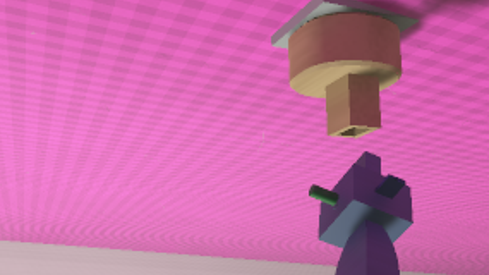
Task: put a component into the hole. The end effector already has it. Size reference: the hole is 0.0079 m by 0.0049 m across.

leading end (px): (364, 163)
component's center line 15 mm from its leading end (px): (364, 216)
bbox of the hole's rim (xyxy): [336, 127, 372, 136]
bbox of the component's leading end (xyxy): [349, 150, 380, 175]
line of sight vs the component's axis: 45°
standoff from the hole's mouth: 7.8 mm
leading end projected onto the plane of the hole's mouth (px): (363, 128)
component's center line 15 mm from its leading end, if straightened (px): (368, 232)
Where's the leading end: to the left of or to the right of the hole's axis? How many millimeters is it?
2.1 mm right
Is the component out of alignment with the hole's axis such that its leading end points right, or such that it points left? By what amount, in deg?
2° right
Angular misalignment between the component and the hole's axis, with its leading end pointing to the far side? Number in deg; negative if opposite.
+35
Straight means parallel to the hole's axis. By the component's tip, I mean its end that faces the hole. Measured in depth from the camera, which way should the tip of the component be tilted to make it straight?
Toward the camera
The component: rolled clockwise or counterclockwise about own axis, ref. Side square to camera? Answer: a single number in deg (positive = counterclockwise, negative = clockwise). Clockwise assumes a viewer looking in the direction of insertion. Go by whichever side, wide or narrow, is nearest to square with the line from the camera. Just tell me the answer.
-31
